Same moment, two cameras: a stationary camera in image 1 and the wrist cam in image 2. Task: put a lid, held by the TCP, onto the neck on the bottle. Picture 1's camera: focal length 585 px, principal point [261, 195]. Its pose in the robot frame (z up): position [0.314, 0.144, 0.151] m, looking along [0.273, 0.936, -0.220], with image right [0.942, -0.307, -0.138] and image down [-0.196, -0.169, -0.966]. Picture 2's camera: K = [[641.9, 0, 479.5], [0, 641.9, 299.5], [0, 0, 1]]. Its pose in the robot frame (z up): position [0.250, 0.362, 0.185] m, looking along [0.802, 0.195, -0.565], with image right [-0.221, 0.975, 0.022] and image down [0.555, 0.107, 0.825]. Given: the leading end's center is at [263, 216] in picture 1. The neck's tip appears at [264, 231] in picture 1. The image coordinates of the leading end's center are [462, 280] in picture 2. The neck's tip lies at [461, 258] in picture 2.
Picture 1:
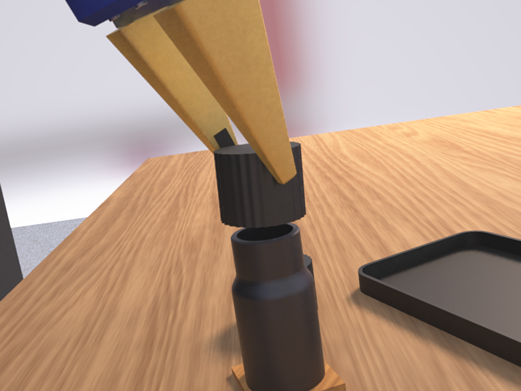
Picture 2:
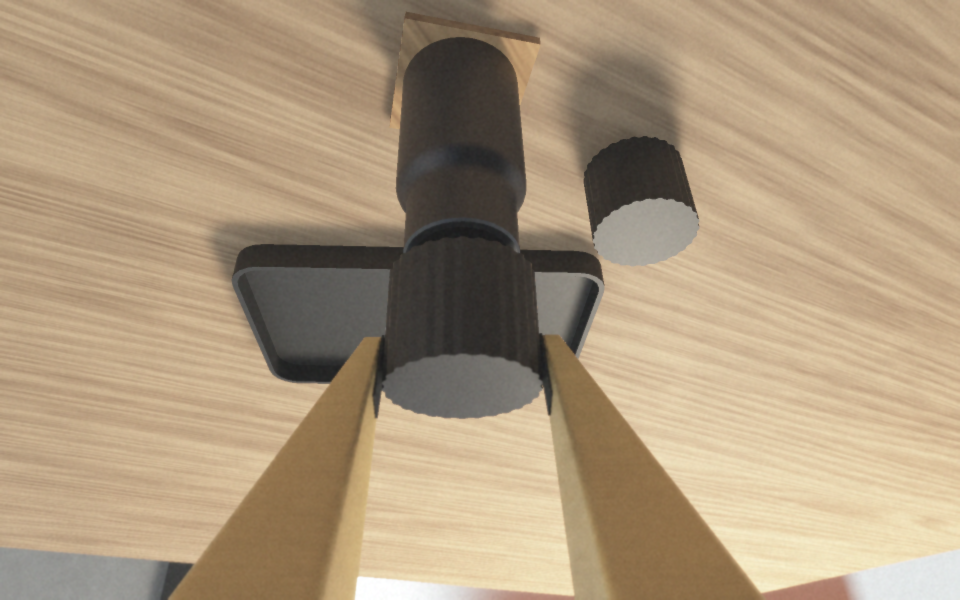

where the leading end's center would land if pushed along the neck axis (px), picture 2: [462, 259]
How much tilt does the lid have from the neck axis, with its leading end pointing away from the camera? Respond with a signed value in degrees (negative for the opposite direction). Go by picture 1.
-1.2
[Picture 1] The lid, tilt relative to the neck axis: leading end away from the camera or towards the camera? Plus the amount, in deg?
towards, 1.2°
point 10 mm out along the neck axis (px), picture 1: [261, 210]
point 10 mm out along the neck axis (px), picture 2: [462, 288]
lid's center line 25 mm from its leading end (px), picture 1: [258, 162]
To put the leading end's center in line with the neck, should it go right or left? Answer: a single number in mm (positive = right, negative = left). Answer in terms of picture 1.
0
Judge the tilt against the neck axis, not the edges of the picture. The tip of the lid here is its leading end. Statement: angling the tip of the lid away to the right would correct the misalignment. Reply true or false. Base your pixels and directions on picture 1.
true
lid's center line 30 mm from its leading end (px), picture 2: [462, 384]
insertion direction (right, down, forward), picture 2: [-0.02, -0.82, 0.56]
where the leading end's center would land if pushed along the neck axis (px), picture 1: [265, 231]
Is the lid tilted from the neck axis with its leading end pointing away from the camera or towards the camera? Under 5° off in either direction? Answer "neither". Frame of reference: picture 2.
neither
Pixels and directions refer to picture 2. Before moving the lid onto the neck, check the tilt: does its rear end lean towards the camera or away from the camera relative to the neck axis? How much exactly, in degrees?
away, 3.1°
